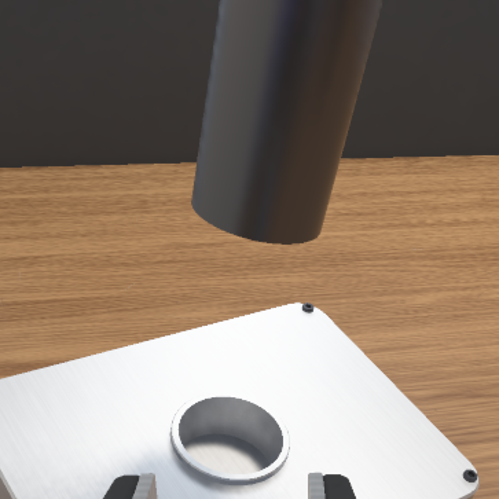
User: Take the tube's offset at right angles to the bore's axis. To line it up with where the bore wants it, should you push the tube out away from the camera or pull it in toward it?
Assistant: Pull in
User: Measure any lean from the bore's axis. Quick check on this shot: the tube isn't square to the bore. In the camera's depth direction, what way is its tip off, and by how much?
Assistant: Toward the camera, 8.4°
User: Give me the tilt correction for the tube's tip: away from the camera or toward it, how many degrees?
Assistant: Away from the camera, 8.4°
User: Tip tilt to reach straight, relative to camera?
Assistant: 8.4° away from the camera.
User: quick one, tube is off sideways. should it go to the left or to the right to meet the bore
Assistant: to the right
